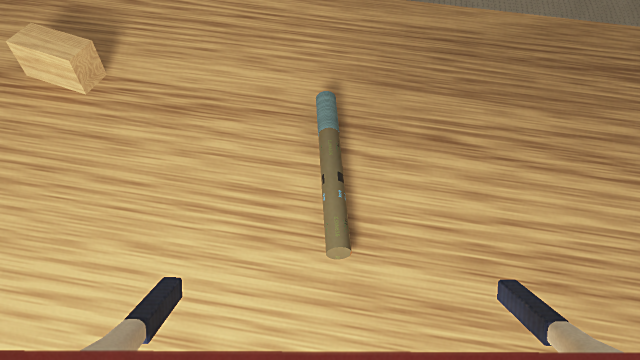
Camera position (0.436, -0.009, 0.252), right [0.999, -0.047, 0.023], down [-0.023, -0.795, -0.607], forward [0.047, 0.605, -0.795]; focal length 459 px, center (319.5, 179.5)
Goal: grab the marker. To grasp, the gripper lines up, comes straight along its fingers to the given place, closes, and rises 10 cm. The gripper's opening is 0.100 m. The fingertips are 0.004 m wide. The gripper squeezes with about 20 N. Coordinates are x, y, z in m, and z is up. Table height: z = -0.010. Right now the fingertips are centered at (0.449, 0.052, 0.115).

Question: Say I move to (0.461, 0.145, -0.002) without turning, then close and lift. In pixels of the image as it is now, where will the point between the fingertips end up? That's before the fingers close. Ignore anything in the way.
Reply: (337, 227)

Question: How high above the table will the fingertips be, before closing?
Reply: 0.008 m

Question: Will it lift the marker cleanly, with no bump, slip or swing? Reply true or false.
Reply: true
